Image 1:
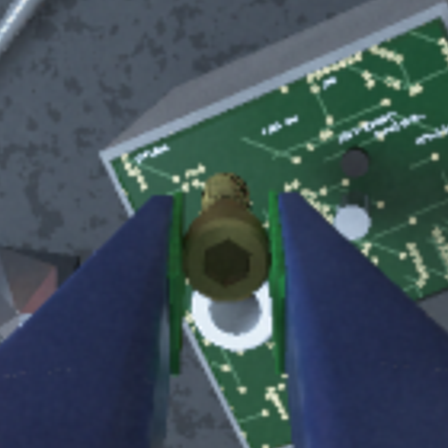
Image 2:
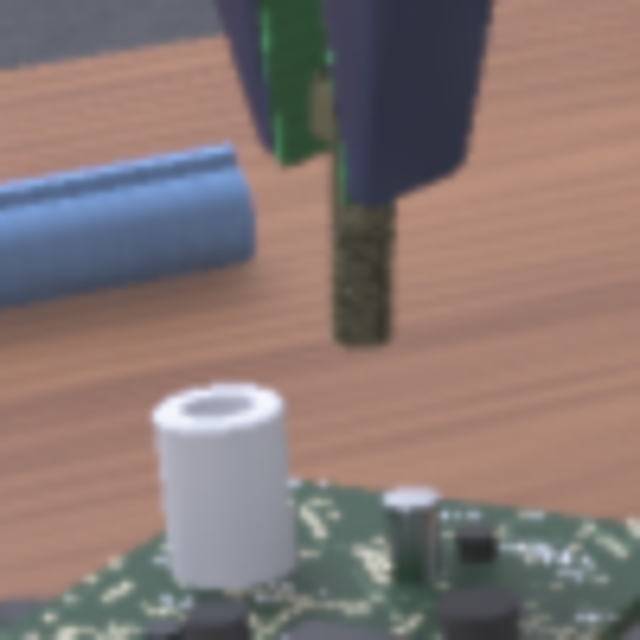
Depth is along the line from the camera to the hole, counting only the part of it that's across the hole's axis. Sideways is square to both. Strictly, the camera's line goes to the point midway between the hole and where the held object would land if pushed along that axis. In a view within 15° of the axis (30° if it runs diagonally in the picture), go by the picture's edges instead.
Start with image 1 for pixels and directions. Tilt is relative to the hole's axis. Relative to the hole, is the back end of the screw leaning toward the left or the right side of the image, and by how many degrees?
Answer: Toward the right side, 9 degrees
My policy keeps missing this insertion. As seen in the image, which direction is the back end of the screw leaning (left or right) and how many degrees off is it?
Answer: Right, 9 degrees
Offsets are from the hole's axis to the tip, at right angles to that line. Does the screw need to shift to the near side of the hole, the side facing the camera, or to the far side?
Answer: far
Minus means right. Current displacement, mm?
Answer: 8 mm
